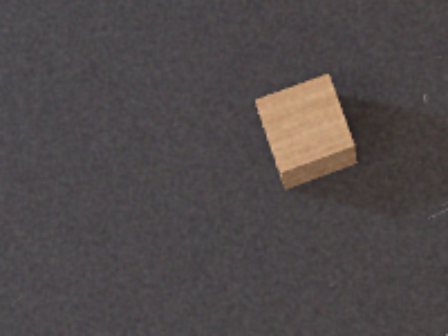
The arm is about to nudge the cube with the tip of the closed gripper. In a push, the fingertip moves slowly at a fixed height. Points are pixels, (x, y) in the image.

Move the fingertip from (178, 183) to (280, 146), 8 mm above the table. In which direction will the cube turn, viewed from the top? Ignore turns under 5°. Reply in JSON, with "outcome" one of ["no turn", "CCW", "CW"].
{"outcome": "no turn"}
